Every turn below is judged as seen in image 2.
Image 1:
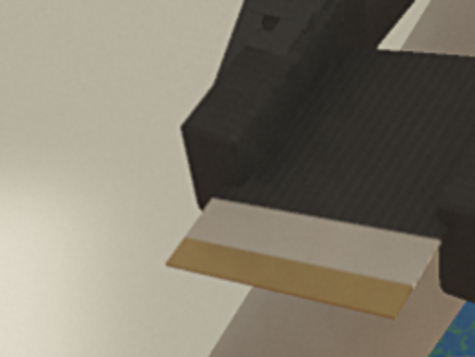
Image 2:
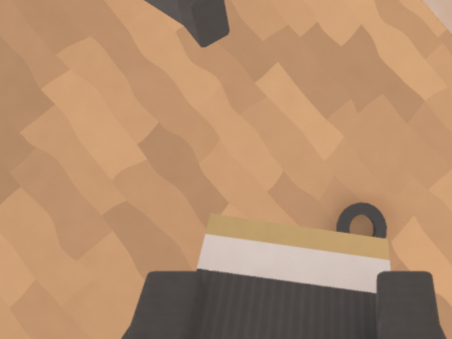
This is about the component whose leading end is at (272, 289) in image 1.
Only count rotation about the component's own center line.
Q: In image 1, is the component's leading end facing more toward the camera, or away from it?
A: Toward
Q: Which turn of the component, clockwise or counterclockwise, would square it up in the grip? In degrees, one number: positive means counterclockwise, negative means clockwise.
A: 10.9
